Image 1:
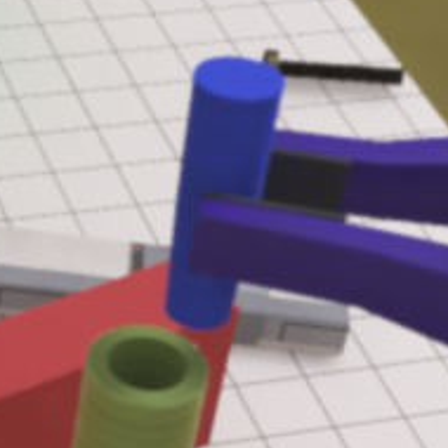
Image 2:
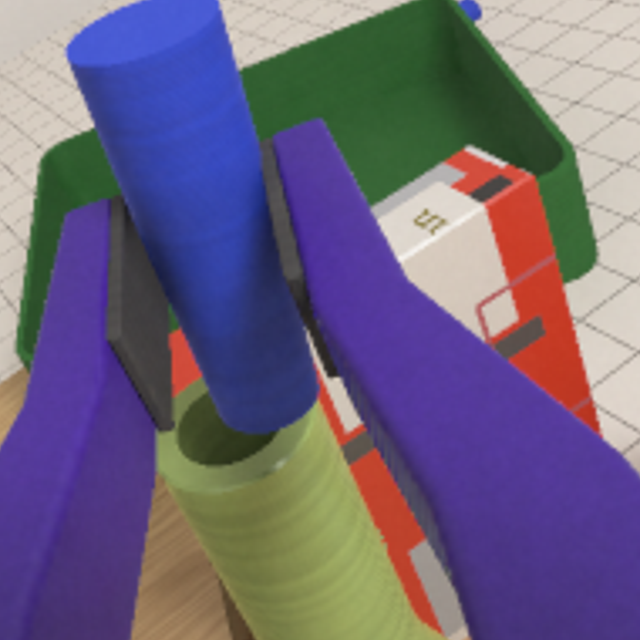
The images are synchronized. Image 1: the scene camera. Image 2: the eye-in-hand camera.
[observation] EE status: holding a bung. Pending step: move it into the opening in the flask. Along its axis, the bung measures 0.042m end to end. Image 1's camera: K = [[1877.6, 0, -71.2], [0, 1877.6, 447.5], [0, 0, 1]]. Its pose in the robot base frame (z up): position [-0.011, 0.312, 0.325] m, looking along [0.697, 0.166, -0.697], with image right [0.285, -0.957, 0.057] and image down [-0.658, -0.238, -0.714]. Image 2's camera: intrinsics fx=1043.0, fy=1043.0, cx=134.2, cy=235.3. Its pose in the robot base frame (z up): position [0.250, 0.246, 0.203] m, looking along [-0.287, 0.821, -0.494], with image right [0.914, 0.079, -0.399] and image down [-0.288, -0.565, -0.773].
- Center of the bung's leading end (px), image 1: [197, 310]
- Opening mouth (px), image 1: [147, 363]
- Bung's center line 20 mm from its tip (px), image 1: [216, 204]
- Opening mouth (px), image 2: [230, 420]
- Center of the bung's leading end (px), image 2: [267, 395]
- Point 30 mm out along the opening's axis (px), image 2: [123, 213]
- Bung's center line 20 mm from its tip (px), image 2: [214, 238]
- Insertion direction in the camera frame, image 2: [0.40, 0.77, 0.49]
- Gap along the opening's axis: 0.0074 m
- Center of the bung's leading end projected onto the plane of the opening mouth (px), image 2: [291, 443]
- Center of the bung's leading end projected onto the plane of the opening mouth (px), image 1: [190, 345]
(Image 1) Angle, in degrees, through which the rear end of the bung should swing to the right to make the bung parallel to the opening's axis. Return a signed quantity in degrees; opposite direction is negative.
1
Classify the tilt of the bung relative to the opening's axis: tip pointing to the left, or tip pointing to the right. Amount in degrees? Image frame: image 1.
1° right
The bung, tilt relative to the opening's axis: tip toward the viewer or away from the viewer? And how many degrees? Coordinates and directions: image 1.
5° toward
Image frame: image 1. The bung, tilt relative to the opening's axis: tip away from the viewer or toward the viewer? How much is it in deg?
5° toward
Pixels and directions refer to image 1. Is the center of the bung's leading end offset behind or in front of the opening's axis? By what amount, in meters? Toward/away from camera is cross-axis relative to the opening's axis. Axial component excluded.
0.0065 m behind
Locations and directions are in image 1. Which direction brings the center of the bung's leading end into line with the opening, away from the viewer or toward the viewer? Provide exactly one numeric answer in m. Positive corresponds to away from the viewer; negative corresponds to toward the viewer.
-0.0065
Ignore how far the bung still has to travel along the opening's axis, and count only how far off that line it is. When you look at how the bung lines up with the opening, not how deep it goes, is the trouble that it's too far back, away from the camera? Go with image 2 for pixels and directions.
No
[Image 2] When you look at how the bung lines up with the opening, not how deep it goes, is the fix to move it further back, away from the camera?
Yes
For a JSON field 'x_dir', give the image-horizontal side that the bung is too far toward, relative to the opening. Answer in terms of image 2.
right
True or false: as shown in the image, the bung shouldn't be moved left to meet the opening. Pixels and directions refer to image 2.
False
